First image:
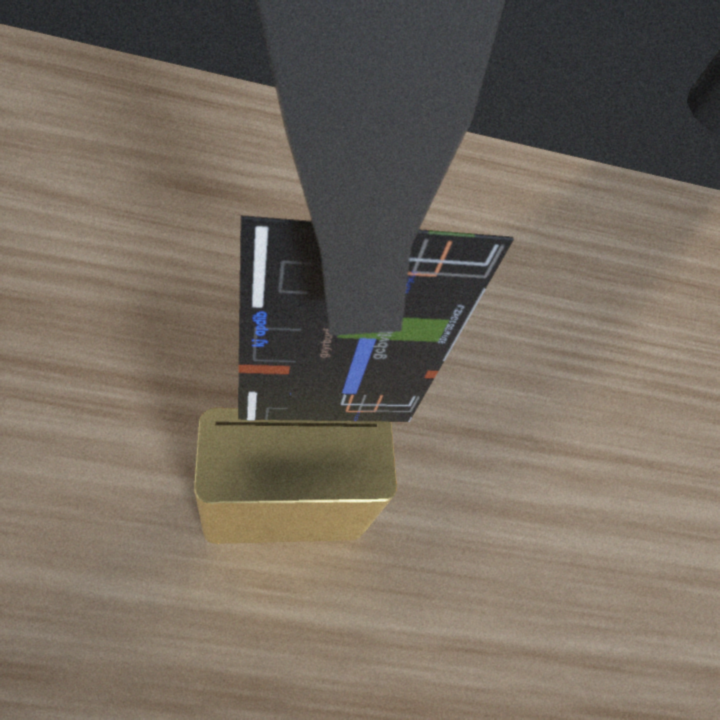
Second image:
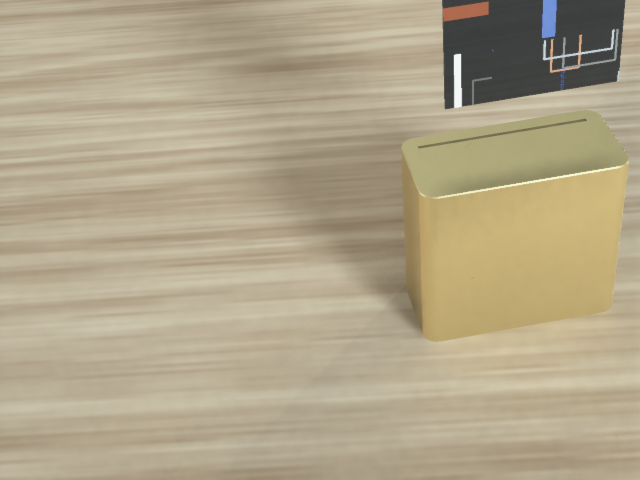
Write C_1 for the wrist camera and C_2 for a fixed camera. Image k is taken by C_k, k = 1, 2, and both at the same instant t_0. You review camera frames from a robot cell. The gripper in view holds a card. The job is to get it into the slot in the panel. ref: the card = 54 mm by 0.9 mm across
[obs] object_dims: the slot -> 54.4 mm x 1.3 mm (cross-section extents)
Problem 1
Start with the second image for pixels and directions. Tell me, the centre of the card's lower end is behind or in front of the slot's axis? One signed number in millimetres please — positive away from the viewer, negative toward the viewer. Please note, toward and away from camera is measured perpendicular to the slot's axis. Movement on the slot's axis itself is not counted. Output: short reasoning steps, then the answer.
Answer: The second image: bottom at (531, 94), slot at (502, 133)
The first image: bottom at (325, 419), slot at (298, 424)
Let g be the gap along the axis, d the offset away from the second image's camera, and s the offset to the right in the second image
s ≈ 8.4 mm
In the second image it looks 11.7 mm out along the axis: 0.82 g + 0.57 d - 0.01 s = 11.7
In the first image it looks 3.3 mm out along the axis: 0.39 g + 0.92 d - 0.09 s = 3.3
Solving: g = 16.0 mm, d = -2.4 mm
Final answer: -2.4
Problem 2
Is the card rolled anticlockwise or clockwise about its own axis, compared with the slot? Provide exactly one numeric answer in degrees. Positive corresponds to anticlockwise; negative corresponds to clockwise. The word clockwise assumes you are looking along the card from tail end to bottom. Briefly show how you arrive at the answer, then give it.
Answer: Across its bottom, its midline runs from (449, 108) to (613, 81)
Matched to the slot, that would run from (449, 108) to (613, 81)
So it's rolled about 0°
Final answer: 0
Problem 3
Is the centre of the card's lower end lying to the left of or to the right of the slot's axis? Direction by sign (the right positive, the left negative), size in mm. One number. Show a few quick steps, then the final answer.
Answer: Bottom at (531, 94), slot at (502, 133)
Gap along the axis ≈ 15.9 mm
Pushed straight in, it lands at (529, 138)
Its miss has a component of 27.3 px to the right
Scale that way ≈ 3.25 px/mm
Offset = 27.3 / 3.25 = 8.4 mm
Final answer: 8.4
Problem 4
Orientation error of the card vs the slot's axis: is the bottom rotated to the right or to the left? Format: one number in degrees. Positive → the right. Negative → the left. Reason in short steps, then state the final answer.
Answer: Bottom at (531, 94)
20 mm back along its center line: (533, 34)
If it were straight, that would be at (534, 36)
The difference has a component of 1.0 px to the left
At about 3.5 px/mm, that's 1.0 / 3.5 = 0.3 mm
Its tail end leans asin(0.3 / 20) = 1° that way, so its bottom points to the right
Final answer: 1
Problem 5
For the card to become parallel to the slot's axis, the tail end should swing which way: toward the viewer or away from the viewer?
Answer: Toward
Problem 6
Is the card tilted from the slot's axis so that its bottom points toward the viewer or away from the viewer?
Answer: Toward
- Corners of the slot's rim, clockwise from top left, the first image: (218, 421), (373, 423), (374, 427), (218, 425)
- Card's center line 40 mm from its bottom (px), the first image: (346, 352)
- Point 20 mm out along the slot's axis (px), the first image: (304, 399)
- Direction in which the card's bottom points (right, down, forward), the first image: [-0.18, 0.52, 0.83]
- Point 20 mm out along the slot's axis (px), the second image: (504, 78)
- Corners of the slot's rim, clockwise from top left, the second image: (420, 145), (582, 119), (583, 121), (421, 148)
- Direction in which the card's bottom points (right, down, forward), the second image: [0.09, 0.80, 0.60]
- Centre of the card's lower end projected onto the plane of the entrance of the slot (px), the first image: (319, 438)
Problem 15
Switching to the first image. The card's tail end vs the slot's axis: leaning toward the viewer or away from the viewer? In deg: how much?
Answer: Away, 3°
